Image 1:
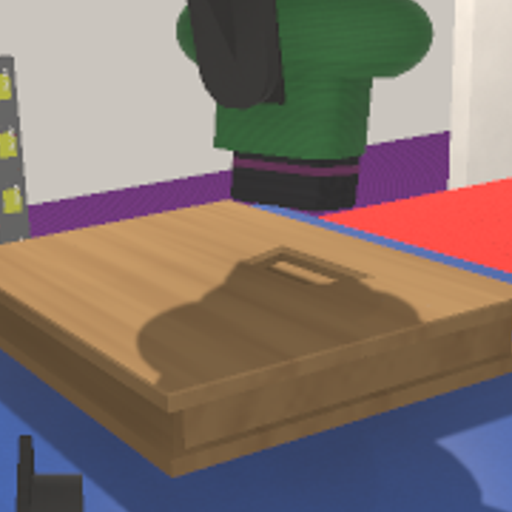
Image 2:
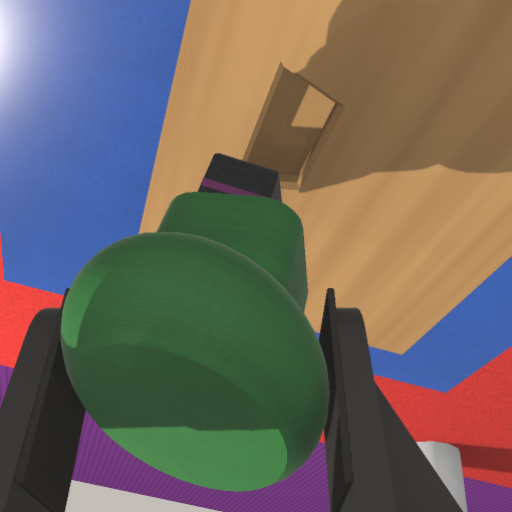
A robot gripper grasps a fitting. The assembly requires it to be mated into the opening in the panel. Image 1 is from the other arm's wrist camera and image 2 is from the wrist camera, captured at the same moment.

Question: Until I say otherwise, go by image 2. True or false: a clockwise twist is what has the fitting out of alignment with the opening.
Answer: False

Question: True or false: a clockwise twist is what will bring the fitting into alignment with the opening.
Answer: True

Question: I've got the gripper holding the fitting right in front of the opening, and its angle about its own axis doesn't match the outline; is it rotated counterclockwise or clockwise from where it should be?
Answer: It's rotated 24° counterclockwise from where it should be.

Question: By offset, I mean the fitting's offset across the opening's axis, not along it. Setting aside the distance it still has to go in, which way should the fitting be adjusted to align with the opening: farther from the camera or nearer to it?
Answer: Nearer

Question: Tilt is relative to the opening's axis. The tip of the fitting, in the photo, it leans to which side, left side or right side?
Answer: right

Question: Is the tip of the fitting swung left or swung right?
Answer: It's swung right.

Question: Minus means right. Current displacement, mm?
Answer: 4 mm

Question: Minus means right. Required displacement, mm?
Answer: -4 mm
